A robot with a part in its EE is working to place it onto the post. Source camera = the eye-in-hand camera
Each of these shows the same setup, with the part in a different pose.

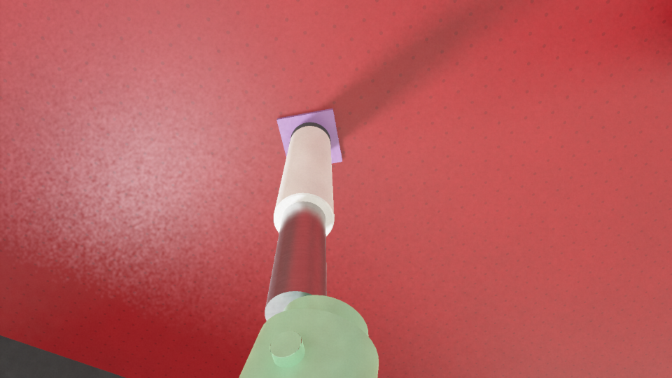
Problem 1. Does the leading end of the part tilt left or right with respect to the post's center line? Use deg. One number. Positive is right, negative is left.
12
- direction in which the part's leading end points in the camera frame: [0.18, -0.46, 0.87]

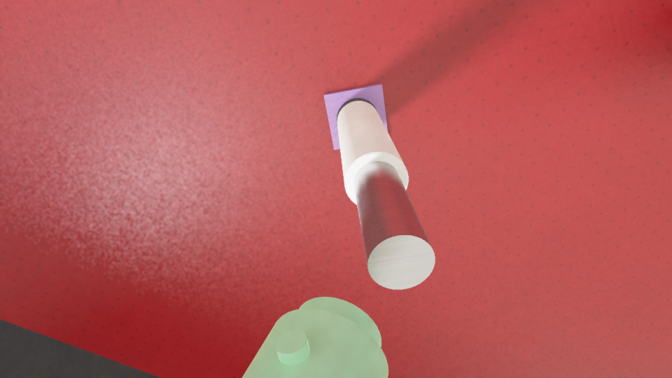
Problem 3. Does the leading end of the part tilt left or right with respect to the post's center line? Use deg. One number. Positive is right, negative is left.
20
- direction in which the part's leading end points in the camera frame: [0.32, -0.43, 0.85]
